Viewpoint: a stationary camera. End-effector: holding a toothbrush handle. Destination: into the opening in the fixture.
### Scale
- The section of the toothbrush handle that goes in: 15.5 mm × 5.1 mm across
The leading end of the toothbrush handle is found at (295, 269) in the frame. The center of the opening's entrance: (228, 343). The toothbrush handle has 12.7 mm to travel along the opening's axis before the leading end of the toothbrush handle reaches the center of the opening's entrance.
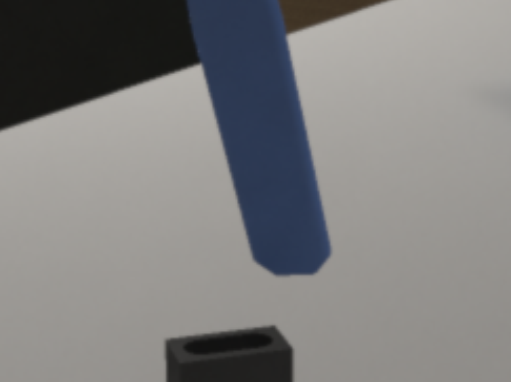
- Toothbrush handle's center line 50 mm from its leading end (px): (242, 47)
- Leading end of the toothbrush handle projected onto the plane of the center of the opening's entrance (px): (295, 331)
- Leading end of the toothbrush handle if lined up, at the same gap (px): (227, 281)

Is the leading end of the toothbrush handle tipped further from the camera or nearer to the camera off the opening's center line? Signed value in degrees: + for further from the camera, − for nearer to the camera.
21

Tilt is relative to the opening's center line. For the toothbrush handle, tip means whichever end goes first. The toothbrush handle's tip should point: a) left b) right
a

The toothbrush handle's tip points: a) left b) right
b

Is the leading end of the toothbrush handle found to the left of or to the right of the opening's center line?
Right

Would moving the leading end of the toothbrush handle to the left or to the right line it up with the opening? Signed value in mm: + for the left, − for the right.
13

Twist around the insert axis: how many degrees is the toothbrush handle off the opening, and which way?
30°, clockwise

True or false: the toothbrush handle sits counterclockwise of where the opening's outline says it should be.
False.

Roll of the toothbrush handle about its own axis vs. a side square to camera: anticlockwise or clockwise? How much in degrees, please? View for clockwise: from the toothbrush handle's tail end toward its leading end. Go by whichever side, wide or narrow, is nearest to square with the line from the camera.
Clockwise, 19 degrees

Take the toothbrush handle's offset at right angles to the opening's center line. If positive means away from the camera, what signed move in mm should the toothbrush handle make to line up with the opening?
-6 mm
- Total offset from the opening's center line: 14 mm
